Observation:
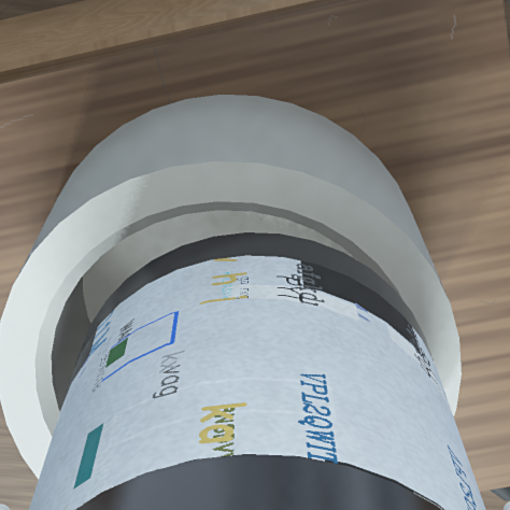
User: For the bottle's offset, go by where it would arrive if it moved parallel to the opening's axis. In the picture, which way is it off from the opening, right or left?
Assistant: right
